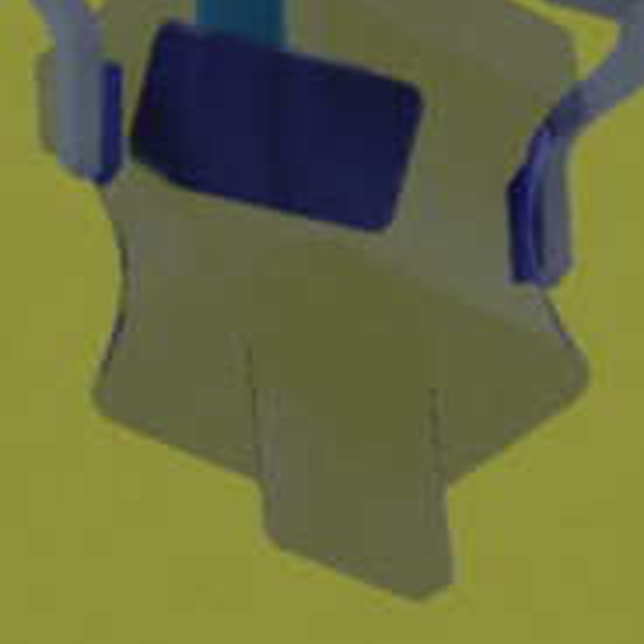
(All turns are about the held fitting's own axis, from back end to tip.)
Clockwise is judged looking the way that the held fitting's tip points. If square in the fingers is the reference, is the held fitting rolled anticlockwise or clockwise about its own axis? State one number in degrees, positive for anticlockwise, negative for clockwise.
+18
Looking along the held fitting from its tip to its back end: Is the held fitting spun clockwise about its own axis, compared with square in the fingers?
Yes
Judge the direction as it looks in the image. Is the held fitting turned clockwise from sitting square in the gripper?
Yes
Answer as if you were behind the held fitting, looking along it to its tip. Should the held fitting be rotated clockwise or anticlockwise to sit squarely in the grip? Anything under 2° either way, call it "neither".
Clockwise
